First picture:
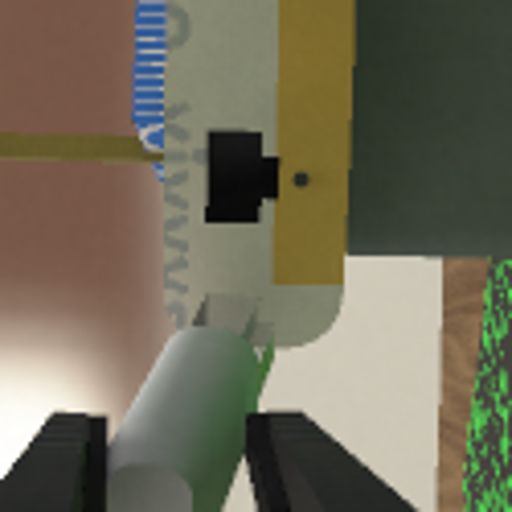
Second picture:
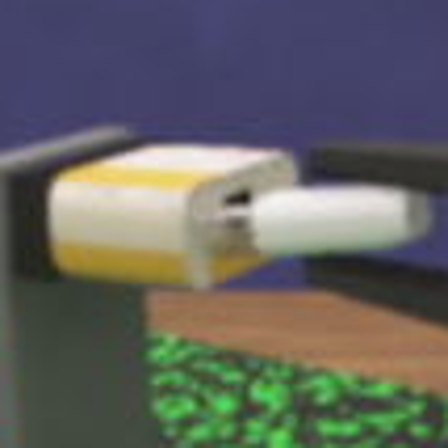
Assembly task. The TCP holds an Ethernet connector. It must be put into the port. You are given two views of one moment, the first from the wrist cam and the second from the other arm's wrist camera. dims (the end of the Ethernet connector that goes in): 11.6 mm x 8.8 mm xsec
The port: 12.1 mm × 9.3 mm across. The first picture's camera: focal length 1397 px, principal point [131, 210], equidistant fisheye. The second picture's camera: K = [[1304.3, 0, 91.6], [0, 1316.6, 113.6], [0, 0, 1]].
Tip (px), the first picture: [232, 336]
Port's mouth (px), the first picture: [234, 177]
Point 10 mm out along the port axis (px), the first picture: [232, 198]
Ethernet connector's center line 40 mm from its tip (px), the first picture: [164, 482]
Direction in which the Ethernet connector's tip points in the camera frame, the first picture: [0.24, -0.29, 0.93]
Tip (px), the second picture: [210, 229]
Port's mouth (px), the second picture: [238, 207]
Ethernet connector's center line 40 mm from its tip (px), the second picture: [383, 214]
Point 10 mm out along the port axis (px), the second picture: [277, 210]
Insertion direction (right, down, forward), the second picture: [-0.80, -0.02, 0.60]
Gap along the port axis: 4.6 mm
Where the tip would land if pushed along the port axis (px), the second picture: [191, 228]
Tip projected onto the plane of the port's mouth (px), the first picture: [233, 323]

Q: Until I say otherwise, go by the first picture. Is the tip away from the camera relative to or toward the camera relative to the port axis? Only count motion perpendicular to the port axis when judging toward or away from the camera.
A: Away

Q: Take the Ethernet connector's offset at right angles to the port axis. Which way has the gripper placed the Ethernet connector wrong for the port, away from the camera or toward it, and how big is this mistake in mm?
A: Away from the camera, 19.7 mm.

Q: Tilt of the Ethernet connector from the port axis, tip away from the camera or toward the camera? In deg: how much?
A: Toward, 1.5 deg

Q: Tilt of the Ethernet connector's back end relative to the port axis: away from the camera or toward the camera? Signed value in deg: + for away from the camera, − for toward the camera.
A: 1.5
